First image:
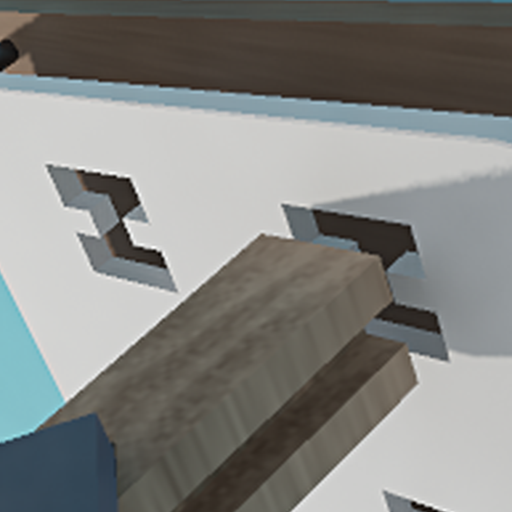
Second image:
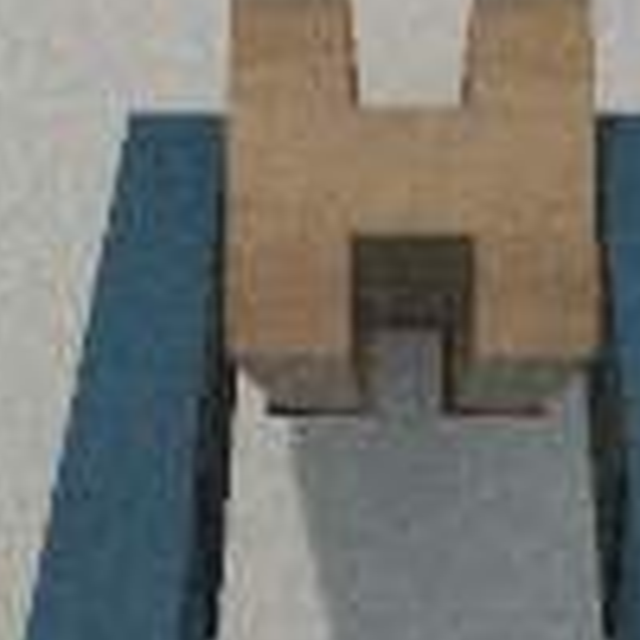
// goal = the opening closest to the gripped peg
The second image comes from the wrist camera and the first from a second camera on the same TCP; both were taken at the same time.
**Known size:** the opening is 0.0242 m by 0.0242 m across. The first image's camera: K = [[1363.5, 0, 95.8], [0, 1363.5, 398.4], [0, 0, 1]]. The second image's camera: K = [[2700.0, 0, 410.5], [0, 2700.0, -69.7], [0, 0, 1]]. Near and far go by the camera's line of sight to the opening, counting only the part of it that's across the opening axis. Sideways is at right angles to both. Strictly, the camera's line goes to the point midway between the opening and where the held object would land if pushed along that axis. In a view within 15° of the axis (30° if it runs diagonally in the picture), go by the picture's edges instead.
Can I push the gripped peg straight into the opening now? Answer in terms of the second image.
Yes. It's lined up and straight, so push it straight in.
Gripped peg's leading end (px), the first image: [339, 307]
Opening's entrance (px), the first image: [364, 282]
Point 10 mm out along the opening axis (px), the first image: [322, 322]
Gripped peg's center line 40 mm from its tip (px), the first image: [151, 482]
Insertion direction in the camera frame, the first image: [0.69, -0.61, 0.39]
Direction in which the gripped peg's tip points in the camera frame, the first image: [0.69, -0.61, 0.39]
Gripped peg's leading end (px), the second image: [409, 272]
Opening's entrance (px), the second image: [407, 274]
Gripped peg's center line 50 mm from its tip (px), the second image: [410, 200]
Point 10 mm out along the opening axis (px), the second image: [407, 263]
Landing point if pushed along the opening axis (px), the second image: [409, 279]
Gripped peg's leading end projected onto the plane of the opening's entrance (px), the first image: [366, 281]
